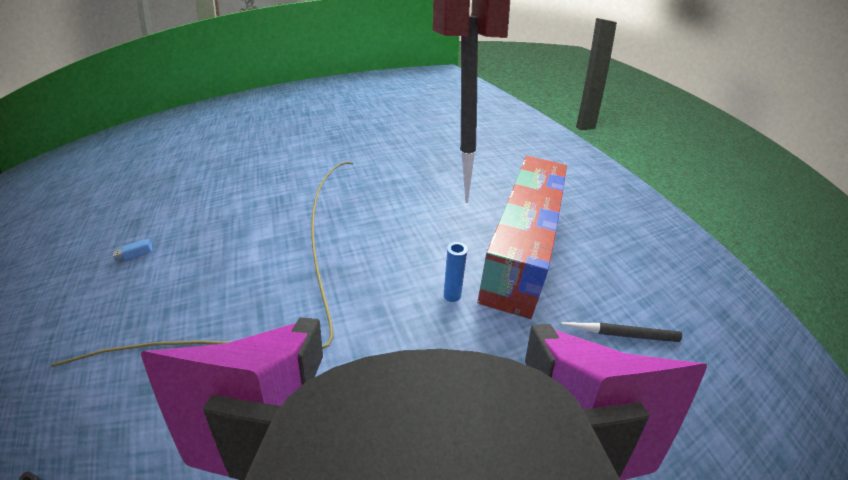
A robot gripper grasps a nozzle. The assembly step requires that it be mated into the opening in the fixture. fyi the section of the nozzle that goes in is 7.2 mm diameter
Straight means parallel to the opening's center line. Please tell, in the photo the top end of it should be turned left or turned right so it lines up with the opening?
right
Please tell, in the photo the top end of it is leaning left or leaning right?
left
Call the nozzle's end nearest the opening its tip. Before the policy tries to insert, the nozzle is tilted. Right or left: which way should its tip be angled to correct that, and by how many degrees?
Left, 4 degrees
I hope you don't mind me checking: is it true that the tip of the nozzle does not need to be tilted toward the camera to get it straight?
Yes
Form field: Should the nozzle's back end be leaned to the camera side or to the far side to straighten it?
The back end should be leaned 14° to the camera side.
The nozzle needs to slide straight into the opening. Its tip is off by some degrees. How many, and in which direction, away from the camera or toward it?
14 degrees, toward the camera.
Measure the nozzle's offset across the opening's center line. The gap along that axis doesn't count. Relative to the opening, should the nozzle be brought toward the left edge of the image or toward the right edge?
It should be brought toward the left edge.
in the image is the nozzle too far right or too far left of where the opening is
too far right
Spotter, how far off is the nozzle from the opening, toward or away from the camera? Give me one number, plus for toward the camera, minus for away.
+12 mm
